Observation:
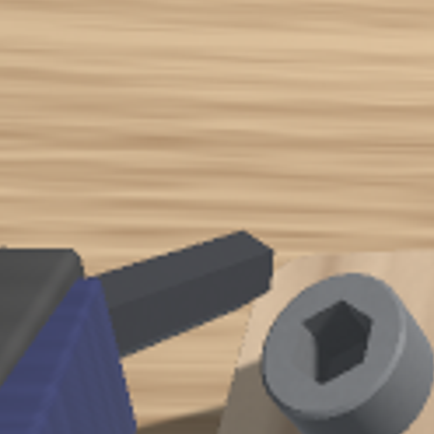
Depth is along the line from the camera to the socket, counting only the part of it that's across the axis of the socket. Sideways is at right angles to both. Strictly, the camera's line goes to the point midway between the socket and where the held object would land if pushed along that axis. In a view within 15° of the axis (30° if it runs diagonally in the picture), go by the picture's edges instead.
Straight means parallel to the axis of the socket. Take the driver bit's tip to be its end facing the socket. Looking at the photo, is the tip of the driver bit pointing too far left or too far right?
It's pointing too far right.
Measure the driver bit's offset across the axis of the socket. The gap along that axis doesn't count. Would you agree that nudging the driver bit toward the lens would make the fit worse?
No
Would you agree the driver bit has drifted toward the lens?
No
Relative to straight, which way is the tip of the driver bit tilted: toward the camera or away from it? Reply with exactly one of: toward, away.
away
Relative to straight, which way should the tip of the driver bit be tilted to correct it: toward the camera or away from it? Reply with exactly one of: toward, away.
toward
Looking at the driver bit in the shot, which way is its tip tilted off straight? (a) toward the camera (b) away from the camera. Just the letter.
b
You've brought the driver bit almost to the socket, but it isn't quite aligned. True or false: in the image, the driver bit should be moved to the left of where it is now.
False
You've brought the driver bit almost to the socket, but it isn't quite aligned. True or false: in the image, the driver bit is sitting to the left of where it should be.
True
